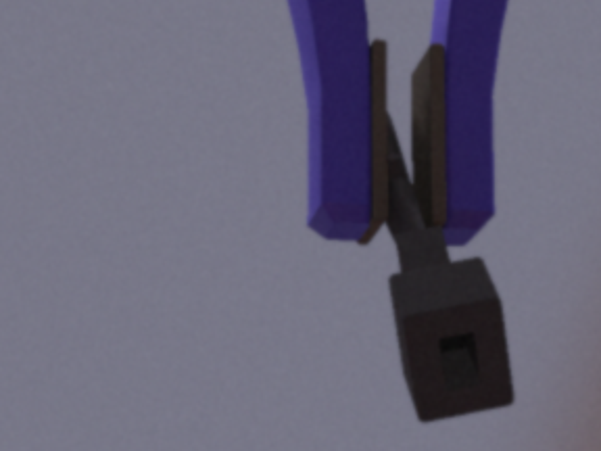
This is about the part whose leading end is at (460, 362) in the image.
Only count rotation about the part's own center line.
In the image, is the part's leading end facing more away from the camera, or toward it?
toward

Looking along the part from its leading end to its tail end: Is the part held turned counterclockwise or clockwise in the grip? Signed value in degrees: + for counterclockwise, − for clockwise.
+16
